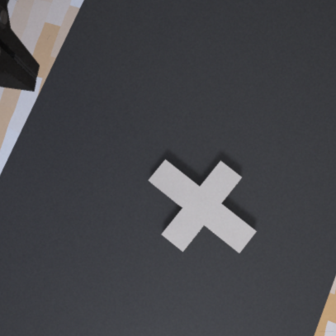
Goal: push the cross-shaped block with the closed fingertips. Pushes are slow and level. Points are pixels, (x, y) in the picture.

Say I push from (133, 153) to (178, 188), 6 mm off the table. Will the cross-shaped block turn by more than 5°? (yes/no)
no
